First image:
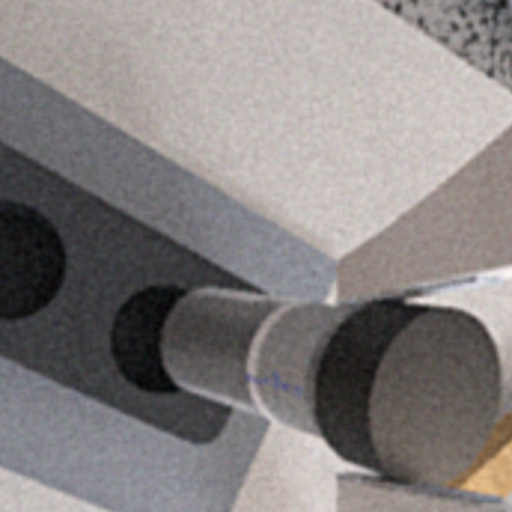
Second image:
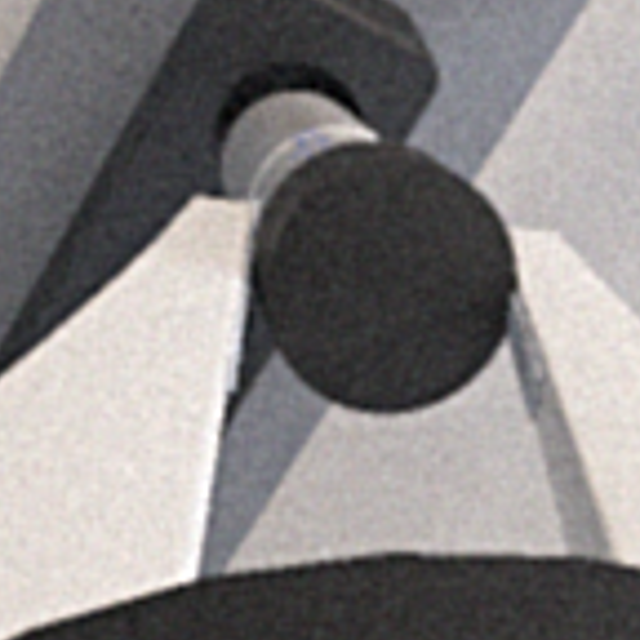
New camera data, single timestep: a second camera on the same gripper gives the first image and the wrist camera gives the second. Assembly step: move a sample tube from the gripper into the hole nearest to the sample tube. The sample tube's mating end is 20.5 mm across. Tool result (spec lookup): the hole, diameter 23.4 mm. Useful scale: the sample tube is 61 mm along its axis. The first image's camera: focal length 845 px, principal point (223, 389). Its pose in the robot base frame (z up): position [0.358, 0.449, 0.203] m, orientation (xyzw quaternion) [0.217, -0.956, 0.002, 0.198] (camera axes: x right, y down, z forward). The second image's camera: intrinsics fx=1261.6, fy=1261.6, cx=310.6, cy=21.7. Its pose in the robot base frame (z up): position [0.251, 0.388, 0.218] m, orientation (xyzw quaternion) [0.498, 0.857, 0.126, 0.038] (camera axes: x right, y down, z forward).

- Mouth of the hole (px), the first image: (163, 340)
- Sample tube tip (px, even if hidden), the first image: (205, 340)
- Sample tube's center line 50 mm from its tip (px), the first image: (384, 385)
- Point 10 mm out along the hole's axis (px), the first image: (179, 341)
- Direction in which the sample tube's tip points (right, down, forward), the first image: [-0.53, -0.18, 0.83]
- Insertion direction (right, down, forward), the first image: [-0.38, -0.08, 0.92]
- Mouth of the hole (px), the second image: (289, 133)
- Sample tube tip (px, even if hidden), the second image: (292, 163)
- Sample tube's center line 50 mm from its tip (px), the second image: (370, 258)
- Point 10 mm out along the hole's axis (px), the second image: (291, 155)
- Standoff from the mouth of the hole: 19.0 mm
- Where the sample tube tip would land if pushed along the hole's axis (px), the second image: (287, 119)
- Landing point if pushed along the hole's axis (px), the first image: (173, 337)
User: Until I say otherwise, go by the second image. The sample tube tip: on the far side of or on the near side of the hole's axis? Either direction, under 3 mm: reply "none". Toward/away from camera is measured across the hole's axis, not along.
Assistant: none
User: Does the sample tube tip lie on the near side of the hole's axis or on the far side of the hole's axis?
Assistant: Near side
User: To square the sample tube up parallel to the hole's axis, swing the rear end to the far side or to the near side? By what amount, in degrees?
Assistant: Far side, 9°
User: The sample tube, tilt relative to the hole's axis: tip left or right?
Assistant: Left
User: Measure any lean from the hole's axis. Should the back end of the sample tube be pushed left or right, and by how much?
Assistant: Left, 8°
